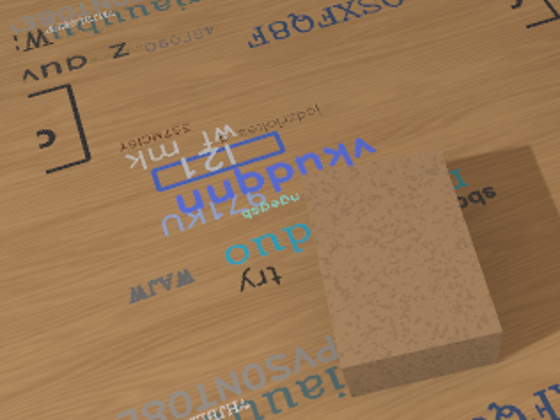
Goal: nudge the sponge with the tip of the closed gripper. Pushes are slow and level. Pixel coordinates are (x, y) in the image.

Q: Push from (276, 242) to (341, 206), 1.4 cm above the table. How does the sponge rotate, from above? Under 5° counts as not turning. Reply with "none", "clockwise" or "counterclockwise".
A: clockwise
